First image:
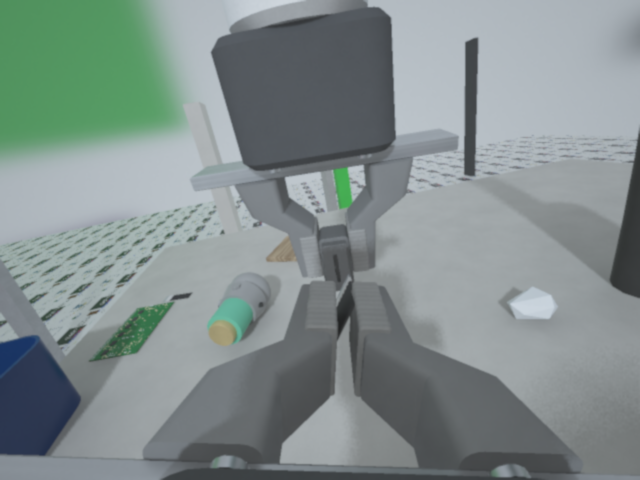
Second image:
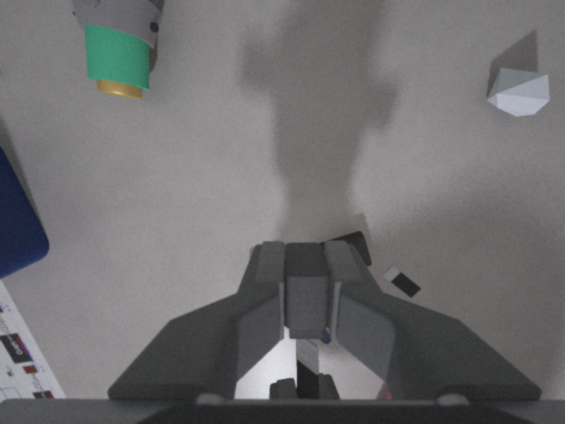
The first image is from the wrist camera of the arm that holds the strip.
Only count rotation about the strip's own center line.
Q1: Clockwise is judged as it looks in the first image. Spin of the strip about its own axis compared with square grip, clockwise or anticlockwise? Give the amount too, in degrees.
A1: Clockwise, 24°
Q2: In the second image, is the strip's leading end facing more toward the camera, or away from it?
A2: Toward
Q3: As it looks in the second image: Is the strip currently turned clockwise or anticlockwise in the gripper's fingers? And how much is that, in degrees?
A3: Anticlockwise, 24°
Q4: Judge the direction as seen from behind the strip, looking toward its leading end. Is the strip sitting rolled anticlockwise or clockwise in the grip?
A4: Clockwise
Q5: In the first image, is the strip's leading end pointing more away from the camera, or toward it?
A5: Away
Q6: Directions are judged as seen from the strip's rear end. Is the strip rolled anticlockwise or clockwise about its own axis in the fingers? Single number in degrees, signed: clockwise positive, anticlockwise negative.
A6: 24
